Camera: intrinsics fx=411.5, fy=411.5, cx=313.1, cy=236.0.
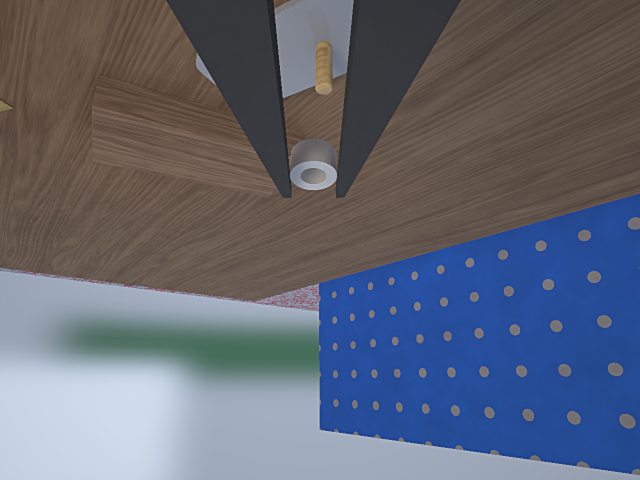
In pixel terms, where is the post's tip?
(324, 89)
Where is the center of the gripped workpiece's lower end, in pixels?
(313, 154)
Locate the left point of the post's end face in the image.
(316, 89)
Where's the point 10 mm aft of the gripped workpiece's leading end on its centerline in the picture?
(313, 174)
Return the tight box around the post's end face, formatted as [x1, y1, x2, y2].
[316, 84, 331, 94]
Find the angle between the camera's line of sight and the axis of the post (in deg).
51 deg
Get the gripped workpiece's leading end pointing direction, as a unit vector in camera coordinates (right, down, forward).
[0.00, -0.87, 0.49]
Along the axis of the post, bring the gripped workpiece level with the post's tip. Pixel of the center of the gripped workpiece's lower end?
(313, 69)
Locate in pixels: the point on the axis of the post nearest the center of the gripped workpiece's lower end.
(325, 169)
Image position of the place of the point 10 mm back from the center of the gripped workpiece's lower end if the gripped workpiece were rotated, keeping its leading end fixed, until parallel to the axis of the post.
(313, 176)
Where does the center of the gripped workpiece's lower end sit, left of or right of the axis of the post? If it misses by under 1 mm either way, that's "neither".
Left
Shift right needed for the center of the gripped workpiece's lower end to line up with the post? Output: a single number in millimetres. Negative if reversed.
+4.7
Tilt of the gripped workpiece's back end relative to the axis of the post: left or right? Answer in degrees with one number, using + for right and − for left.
0
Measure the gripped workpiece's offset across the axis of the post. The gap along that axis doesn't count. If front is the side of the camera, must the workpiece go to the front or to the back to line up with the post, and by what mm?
To the back, 13.0 mm.
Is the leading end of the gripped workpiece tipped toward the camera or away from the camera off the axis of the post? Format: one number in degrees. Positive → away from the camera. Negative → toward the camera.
+10
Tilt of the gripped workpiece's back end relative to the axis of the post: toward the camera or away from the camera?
Toward
